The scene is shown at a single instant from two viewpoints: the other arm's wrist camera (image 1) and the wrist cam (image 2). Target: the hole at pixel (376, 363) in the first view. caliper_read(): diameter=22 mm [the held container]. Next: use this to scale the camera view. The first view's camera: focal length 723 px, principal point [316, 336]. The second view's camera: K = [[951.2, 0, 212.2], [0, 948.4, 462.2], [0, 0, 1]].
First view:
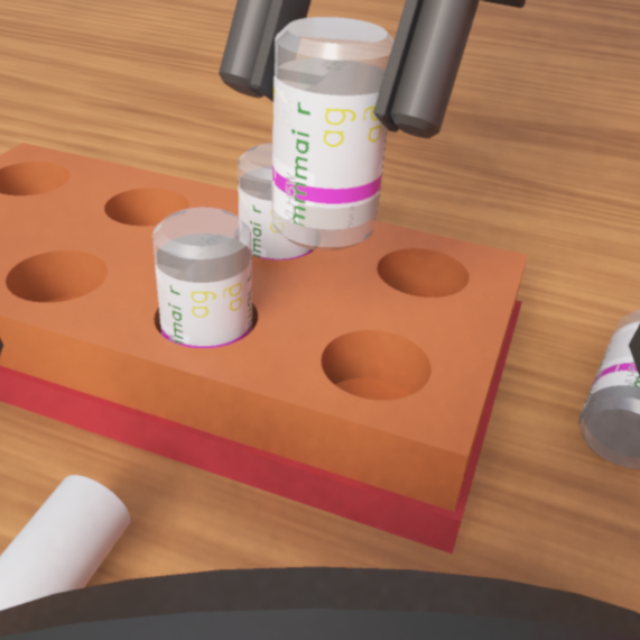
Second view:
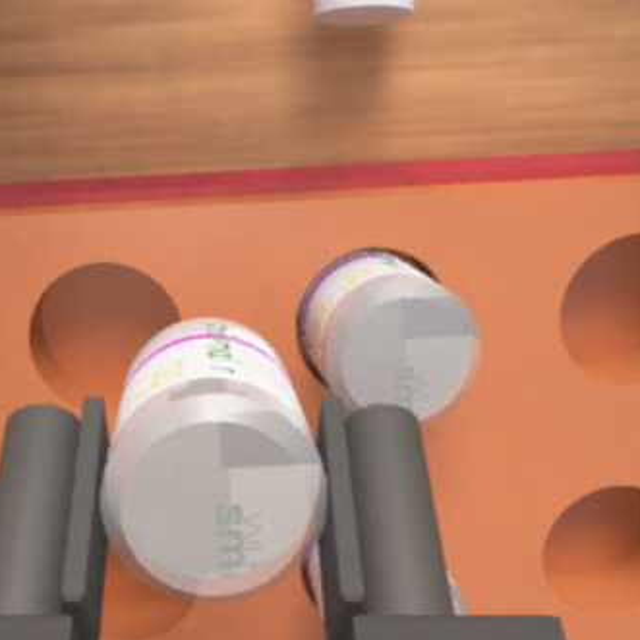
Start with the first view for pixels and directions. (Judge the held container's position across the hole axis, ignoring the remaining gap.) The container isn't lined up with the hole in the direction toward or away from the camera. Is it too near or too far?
Too far
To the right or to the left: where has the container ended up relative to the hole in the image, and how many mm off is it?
To the left, 14.3 mm
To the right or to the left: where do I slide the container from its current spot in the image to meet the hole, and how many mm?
To the right, 14.3 mm
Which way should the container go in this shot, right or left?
It should go right.
